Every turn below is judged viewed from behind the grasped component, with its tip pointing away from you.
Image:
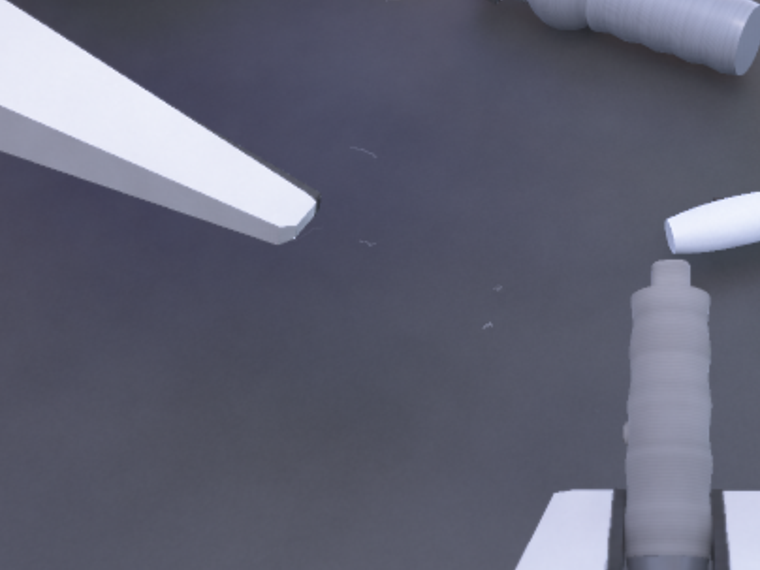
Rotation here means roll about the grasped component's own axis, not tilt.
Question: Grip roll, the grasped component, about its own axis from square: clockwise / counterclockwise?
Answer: Counterclockwise
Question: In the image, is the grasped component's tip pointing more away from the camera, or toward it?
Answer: Away
